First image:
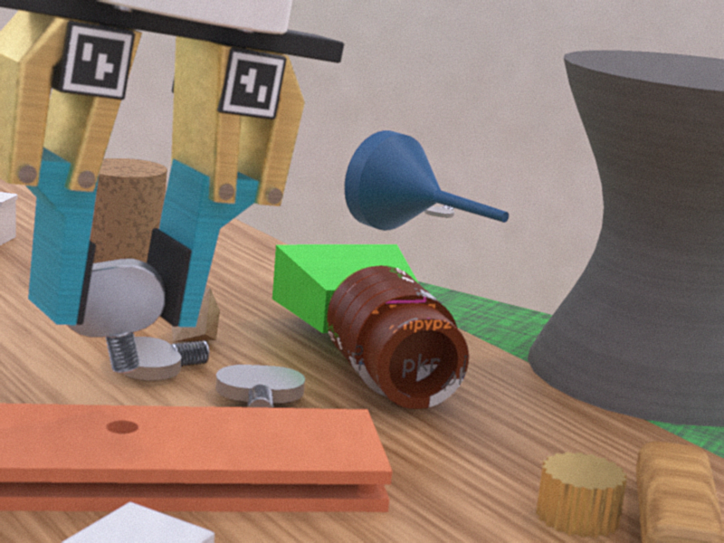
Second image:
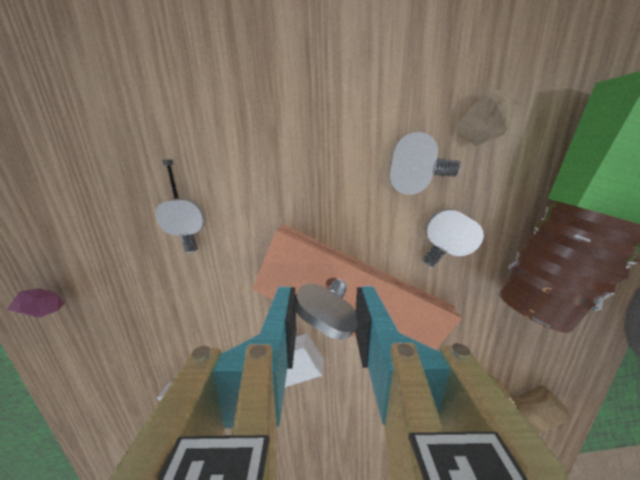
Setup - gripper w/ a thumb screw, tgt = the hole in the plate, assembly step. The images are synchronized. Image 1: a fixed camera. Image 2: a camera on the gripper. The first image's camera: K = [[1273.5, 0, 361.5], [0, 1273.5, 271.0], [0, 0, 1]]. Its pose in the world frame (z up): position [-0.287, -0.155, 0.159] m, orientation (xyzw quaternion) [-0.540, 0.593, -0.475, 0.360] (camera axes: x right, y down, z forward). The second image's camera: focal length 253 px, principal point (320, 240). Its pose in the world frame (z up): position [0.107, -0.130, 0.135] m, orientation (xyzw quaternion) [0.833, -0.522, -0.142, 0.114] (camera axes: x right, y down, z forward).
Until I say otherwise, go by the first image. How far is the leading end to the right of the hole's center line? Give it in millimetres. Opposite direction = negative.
0
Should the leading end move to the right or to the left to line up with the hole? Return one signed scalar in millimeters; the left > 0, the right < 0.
0
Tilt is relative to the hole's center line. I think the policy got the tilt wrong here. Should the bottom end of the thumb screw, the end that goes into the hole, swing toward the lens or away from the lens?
toward
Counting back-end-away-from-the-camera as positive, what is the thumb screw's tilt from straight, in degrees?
-5 degrees
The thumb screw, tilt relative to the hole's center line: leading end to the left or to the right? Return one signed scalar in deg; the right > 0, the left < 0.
+12
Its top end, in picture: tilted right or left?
left
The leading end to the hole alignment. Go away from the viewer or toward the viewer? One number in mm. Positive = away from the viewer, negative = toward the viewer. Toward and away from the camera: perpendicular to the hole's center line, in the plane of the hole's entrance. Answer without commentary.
-9
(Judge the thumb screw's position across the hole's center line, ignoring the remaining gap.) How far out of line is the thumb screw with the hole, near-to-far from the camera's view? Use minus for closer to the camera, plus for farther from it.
+9 mm
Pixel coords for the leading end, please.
(126, 367)
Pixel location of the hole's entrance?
(122, 427)
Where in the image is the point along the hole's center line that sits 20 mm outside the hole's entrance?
(124, 358)
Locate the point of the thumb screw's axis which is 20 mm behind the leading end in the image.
(112, 302)
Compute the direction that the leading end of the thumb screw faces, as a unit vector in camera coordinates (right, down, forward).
[0.11, 0.91, 0.40]
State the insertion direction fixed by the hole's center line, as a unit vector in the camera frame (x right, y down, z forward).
[-0.09, 0.95, 0.29]
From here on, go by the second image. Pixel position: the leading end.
(339, 285)
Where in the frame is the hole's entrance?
(333, 284)
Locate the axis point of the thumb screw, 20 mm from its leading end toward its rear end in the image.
(326, 308)
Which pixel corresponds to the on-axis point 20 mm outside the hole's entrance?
(330, 305)
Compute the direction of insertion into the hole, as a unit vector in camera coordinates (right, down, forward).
[0.12, -0.34, 0.93]
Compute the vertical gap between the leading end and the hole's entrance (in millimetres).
14
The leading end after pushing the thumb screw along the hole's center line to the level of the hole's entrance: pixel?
(340, 272)
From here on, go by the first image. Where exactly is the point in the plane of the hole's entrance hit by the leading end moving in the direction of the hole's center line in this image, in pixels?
(124, 414)
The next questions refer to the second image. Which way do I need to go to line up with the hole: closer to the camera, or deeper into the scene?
Deeper into the scene.
